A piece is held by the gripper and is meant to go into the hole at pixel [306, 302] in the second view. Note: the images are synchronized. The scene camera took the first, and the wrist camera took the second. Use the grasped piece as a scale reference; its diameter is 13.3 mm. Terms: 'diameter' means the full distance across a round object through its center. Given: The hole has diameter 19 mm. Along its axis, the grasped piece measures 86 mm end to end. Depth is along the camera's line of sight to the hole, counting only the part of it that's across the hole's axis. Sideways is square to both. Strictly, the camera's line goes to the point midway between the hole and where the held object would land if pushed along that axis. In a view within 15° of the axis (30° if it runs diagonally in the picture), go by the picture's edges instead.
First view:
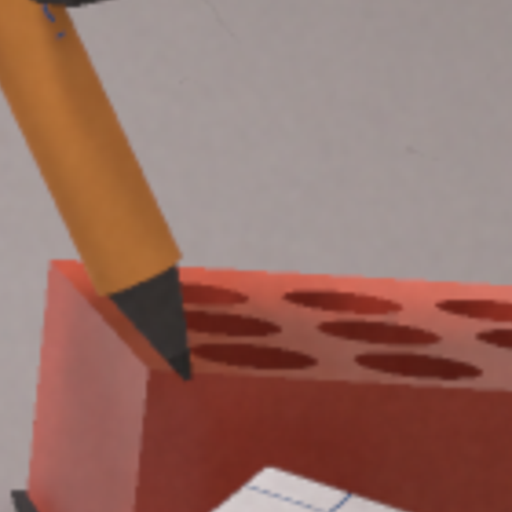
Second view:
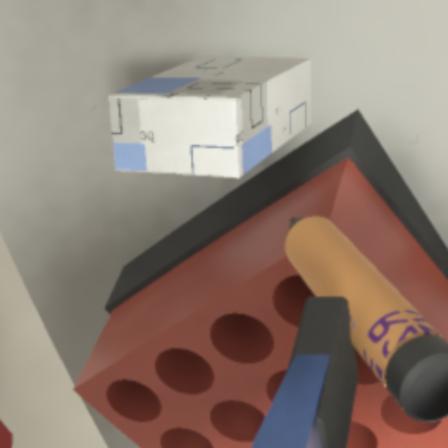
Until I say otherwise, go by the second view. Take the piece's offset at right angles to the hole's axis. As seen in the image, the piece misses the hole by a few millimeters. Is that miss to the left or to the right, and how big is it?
To the left, 10 mm

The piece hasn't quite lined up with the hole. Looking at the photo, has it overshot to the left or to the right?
It has overshot to the left.

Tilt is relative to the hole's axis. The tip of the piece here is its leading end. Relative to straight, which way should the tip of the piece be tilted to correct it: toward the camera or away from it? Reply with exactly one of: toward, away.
toward

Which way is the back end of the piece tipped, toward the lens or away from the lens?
Toward the lens

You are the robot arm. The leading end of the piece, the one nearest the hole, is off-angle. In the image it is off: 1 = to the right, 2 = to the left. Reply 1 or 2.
2

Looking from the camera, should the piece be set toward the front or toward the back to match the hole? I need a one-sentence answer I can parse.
It should be set toward the back.
